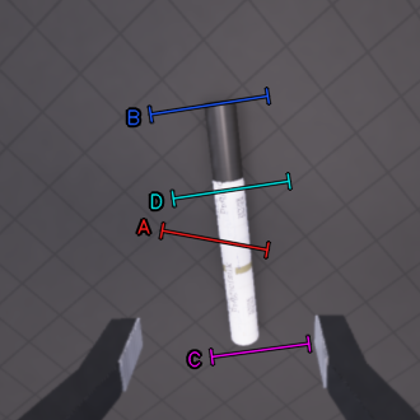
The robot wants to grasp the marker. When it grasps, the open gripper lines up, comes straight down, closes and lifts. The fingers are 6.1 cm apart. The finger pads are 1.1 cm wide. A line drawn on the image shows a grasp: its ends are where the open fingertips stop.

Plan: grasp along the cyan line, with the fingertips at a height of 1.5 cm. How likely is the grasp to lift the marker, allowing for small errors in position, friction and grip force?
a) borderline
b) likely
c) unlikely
c
